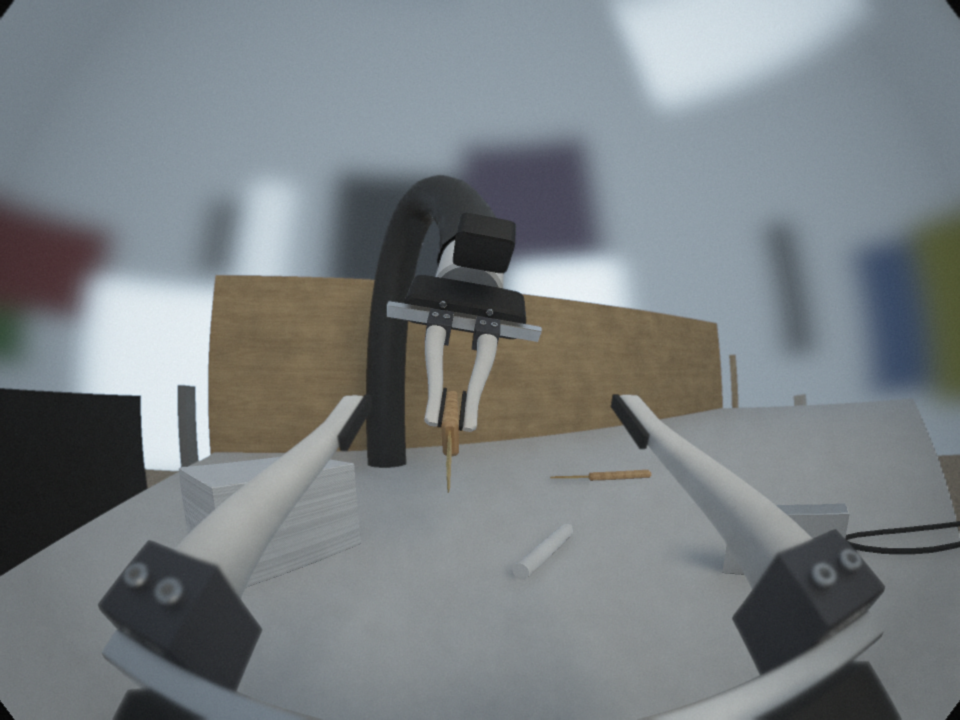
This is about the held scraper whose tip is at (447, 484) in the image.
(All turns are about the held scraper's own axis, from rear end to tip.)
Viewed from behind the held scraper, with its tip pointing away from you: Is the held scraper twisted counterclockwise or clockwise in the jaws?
clockwise
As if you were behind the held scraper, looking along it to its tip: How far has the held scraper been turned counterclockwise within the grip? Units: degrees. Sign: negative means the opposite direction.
-11
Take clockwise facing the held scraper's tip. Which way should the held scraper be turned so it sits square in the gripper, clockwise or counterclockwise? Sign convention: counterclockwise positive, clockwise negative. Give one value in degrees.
-11
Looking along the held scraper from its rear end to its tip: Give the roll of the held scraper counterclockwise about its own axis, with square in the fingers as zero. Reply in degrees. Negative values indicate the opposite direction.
-11
